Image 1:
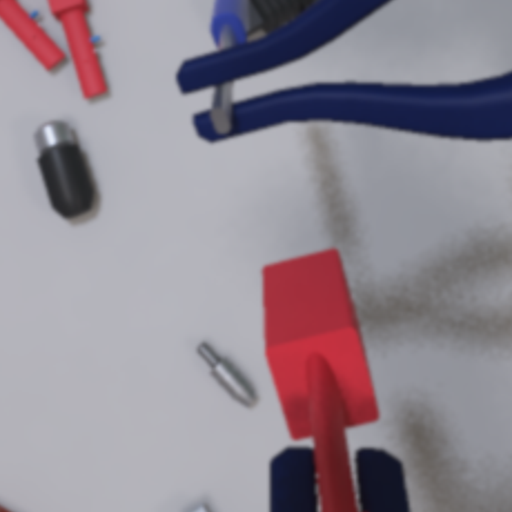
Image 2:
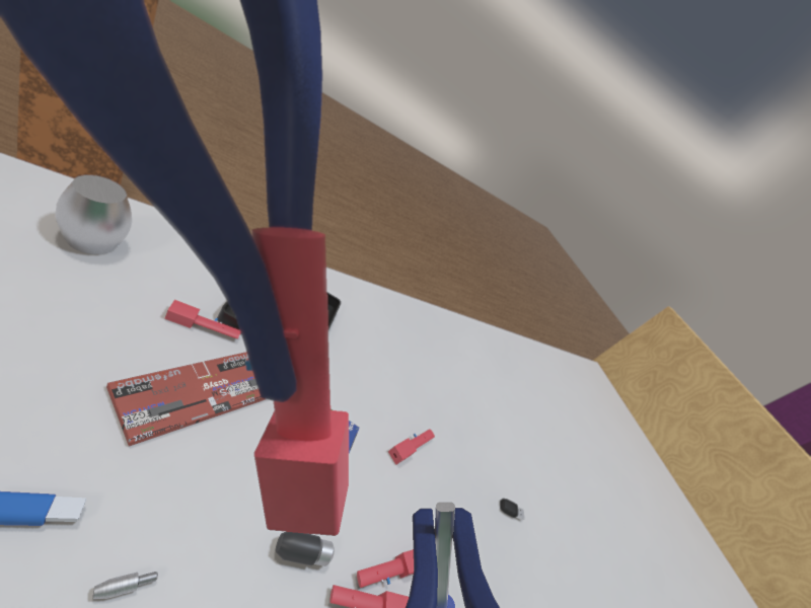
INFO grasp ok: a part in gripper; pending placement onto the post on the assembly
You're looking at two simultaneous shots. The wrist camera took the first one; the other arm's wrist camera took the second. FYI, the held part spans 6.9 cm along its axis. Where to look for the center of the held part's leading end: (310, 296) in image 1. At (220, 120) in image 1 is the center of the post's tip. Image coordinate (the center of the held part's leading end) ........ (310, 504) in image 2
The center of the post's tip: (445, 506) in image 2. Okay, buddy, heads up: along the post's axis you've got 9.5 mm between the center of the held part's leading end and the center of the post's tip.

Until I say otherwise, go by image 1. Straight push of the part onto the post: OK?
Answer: No. Tilt the part's tail end 5° to the far side, pivoting on its leading end. Roll it 3° counterclockwise, as seen from its tail end. Move the part 15.9 mm left and 30.9 mm to the near side. Then guide it straight on.
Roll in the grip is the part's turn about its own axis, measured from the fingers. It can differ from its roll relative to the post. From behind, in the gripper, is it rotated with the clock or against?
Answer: against
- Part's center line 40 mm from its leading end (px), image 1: (332, 458)
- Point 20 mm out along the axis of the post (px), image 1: (215, 173)
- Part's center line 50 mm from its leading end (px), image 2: (296, 333)
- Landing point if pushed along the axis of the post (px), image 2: (314, 528)
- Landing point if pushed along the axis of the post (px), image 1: (307, 266)
